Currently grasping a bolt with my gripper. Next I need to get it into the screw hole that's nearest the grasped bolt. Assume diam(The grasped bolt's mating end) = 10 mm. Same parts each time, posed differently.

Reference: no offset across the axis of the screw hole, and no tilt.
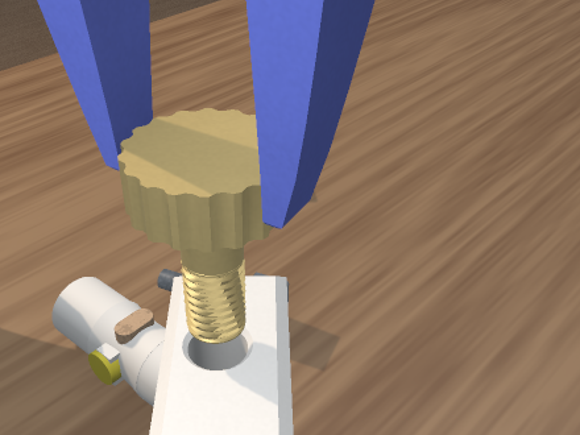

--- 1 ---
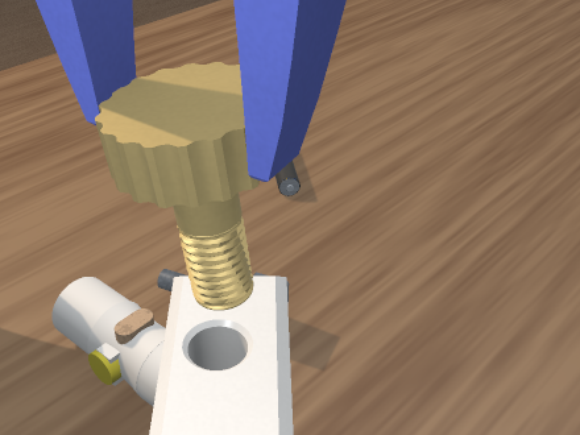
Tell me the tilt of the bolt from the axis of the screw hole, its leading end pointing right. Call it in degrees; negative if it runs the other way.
6

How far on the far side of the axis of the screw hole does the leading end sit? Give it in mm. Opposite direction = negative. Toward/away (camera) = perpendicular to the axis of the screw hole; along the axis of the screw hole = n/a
0
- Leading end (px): (223, 290)
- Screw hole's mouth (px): (217, 344)
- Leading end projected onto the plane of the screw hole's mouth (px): (226, 343)
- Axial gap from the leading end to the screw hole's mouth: 12 mm

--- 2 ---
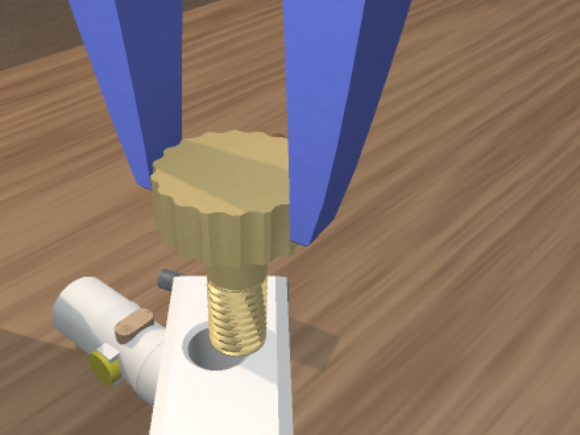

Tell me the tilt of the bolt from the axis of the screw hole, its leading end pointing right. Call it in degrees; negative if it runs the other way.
-1

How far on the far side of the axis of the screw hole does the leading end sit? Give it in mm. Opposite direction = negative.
1
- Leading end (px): (237, 337)
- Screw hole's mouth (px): (217, 344)
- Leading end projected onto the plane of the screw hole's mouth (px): (238, 338)
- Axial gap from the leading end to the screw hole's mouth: 0 mm

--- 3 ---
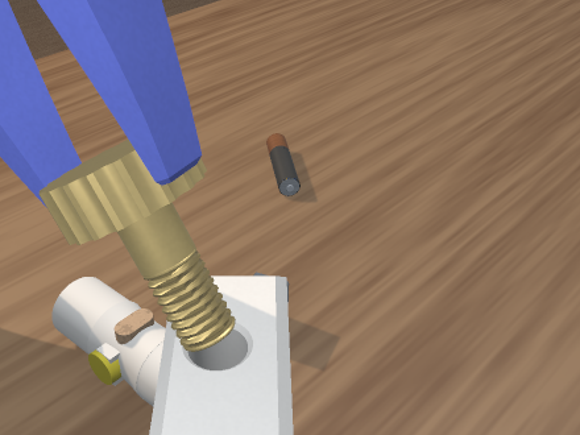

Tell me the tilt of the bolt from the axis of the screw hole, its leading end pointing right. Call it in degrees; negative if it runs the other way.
24

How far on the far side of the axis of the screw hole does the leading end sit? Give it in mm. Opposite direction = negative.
-1
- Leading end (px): (210, 335)
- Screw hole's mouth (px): (217, 344)
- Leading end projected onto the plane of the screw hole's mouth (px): (211, 350)
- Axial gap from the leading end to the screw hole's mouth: 4 mm

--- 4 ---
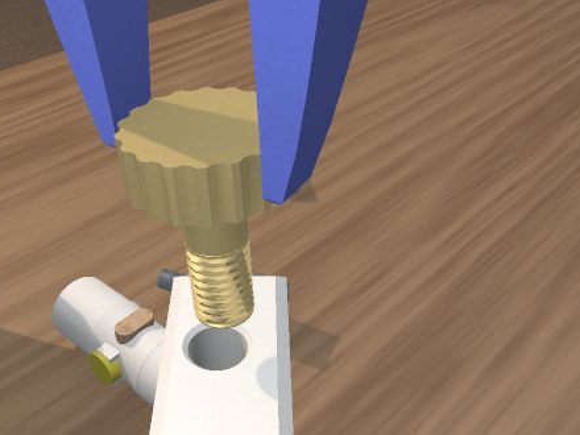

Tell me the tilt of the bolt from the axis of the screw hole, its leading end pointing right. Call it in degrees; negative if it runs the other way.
3

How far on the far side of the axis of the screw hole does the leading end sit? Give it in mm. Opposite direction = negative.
0
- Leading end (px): (224, 309)
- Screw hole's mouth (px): (217, 344)
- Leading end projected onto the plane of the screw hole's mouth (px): (226, 344)
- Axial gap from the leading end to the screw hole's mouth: 8 mm

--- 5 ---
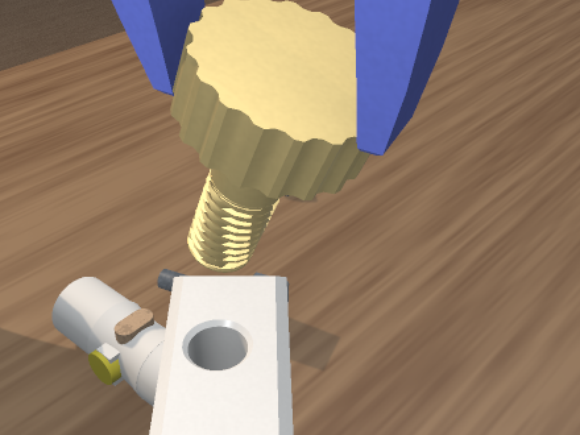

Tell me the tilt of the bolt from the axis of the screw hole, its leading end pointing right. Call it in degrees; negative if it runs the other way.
-16

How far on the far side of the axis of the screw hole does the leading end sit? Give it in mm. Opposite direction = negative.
-4
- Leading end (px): (219, 246)
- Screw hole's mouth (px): (217, 344)
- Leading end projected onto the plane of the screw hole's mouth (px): (224, 359)
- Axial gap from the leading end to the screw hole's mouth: 24 mm

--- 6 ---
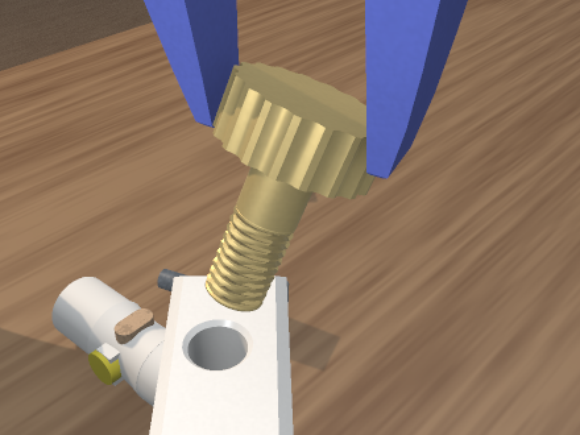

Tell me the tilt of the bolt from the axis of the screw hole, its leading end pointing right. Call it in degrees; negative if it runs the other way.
-21

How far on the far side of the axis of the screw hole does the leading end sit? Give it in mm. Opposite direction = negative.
-2
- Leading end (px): (233, 293)
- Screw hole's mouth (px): (217, 344)
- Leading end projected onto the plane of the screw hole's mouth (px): (235, 349)
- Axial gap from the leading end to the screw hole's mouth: 13 mm

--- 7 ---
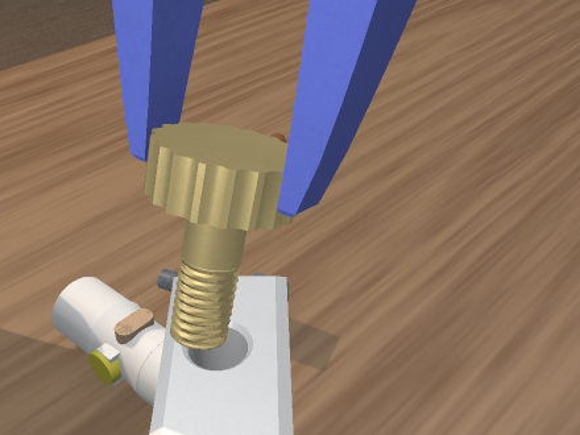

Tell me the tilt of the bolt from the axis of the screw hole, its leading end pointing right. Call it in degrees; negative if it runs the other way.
-12

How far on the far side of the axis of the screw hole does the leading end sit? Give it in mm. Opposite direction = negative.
0
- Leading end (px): (198, 335)
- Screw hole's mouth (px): (217, 344)
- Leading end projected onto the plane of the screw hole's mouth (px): (198, 344)
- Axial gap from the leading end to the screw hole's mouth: 2 mm
